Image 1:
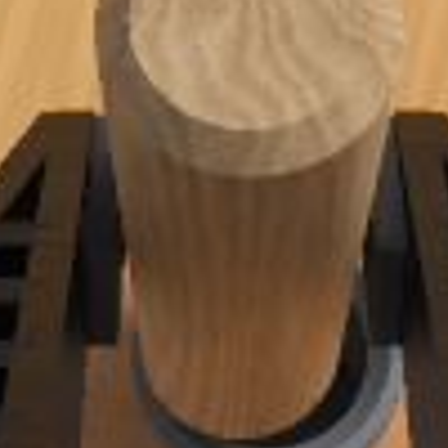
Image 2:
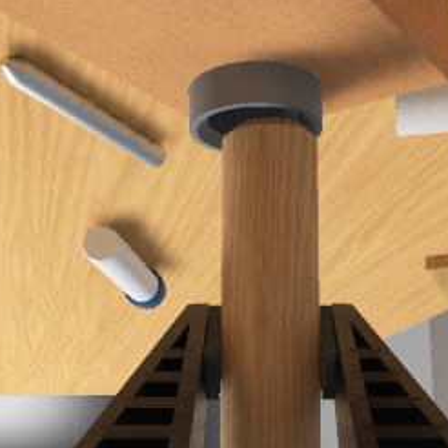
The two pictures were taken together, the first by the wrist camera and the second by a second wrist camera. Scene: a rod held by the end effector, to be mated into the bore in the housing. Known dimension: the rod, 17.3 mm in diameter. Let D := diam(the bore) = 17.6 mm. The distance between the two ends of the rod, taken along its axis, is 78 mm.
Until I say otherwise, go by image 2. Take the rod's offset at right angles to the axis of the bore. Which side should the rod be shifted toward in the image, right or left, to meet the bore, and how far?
Left, 2.5 mm
